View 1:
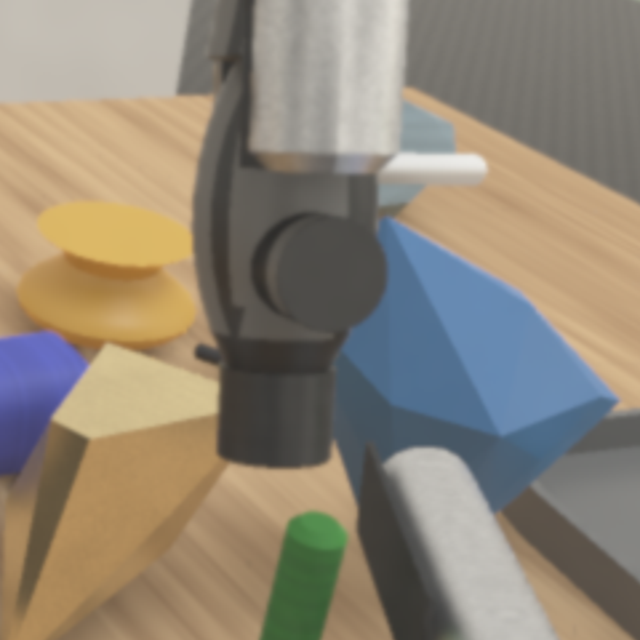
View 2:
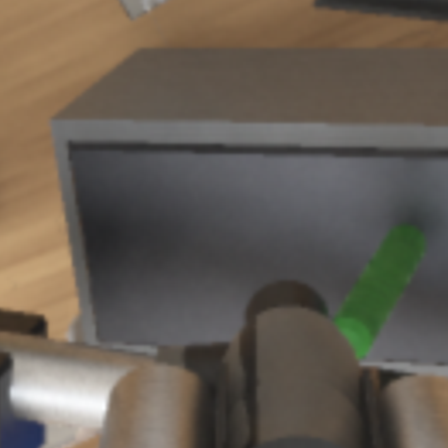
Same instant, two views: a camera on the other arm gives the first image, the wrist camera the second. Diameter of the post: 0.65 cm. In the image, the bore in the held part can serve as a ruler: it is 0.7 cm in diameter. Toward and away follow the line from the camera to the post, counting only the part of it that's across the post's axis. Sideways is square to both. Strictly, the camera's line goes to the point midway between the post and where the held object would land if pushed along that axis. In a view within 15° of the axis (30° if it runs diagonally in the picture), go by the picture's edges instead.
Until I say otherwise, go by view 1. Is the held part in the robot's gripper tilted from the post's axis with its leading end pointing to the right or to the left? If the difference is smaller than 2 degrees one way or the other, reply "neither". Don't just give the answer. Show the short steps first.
Leading end at (273, 457)
20 mm back along its center line: (283, 246)
If it were straight, that would be at (317, 264)
The difference has a component of 39.8 px to the left
At about 11.08 px/mm, that's 39.8 / 11.08 = 3.6 mm
Its tail end leans asin(3.6 / 20) = 10° that way, so its leading end points to the right
=> right

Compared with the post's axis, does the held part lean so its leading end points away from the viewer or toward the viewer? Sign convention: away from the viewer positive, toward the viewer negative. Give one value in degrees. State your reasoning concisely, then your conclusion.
If it were straight, the held part would be seen about 61° from end-on
It's seen about 78° from end-on
Its tail end leans 78 - 61 = 17° away from the viewer, so its leading end points toward the viewer
=> -17

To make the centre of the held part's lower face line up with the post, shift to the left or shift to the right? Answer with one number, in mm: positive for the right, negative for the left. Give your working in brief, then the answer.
Leading end at (273, 457), post at (319, 522)
Gap along the axis ≈ 10.1 mm
Pushed straight on, it lands at (253, 544)
Its miss has a component of 59.1 px to the left
Scale that way ≈ 10.05 px/mm
Offset = 59.1 / 10.05 = 5.9 mm
=> 5.9

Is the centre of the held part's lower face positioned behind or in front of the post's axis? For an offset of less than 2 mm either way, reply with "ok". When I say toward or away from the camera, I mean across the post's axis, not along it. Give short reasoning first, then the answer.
View 1: leading end at (273, 457), post at (319, 522)
View 2: leading end at (286, 319), post at (346, 342)
Let g be the gap along the axis, d the offset away from view 1's camera, and s the offset to the right in view 1
s ≈ -5.9 mm
In view 1 it looks 4.9 mm out along the axis: 0.86 g + 0.51 d + 0.01 s = 4.9
In view 2 it looks -8.1 mm across the axis (right is positive): 0.98 d + 0.18 s = -8.1
Solving: g = 10.0 mm, d = -7.2 mm
=> in front
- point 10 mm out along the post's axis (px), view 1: (341, 437)
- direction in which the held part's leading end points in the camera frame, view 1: [-0.02, 0.98, 0.21]
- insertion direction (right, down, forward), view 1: [-0.14, 0.85, 0.50]
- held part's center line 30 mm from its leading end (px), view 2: (292, 417)
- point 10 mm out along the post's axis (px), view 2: (325, 376)
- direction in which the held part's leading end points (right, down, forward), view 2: [0.00, -0.40, 0.91]
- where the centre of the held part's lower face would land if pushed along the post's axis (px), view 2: (309, 286)

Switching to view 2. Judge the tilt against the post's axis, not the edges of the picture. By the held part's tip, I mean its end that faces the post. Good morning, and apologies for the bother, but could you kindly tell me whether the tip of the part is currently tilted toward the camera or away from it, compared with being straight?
Away
